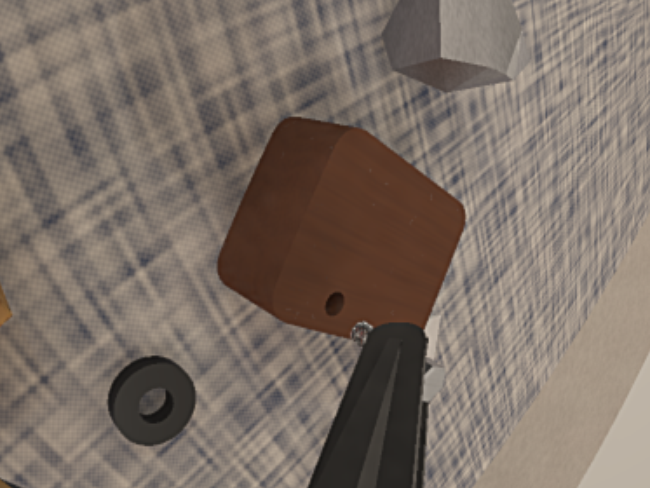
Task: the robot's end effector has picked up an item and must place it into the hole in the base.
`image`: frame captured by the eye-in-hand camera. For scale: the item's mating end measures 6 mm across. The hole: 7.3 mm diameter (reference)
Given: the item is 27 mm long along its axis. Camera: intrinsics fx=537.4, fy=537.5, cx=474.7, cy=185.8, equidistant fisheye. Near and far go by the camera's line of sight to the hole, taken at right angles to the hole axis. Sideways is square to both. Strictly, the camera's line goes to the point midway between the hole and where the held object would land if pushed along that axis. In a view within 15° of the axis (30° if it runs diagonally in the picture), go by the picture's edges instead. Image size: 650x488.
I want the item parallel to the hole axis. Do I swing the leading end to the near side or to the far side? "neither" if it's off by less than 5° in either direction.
neither
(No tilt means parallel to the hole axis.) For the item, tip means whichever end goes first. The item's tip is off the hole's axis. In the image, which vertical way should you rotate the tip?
Down
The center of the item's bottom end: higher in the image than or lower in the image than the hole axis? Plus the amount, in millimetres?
3.6 mm lower
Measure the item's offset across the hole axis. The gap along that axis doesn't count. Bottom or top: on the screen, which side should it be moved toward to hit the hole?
top
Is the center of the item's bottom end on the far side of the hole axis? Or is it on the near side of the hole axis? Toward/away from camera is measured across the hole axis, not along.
near side
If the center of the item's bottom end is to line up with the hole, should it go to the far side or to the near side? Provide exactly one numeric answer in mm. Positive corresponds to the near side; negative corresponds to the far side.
-3.4
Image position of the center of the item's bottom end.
(359, 331)
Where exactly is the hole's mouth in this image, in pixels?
(334, 304)
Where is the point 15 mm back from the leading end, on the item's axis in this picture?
(397, 361)
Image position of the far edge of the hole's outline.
(342, 308)
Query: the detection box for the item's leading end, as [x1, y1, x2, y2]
[350, 321, 368, 340]
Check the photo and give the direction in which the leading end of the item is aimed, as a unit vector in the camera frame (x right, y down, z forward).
[-0.74, -0.31, 0.59]
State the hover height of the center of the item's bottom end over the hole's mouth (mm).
14.5
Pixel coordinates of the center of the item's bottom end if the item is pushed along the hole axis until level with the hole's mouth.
(321, 311)
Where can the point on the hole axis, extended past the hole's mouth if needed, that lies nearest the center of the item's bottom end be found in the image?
(372, 322)
